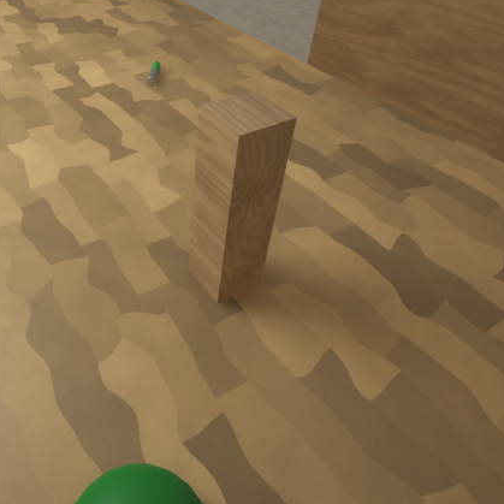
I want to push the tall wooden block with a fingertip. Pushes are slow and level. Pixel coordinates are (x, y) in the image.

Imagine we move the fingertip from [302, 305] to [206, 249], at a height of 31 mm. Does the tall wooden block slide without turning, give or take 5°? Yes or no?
No

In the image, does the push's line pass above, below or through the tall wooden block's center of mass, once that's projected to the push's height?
Below it

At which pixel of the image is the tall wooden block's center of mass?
[233, 206]

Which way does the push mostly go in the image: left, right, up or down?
left
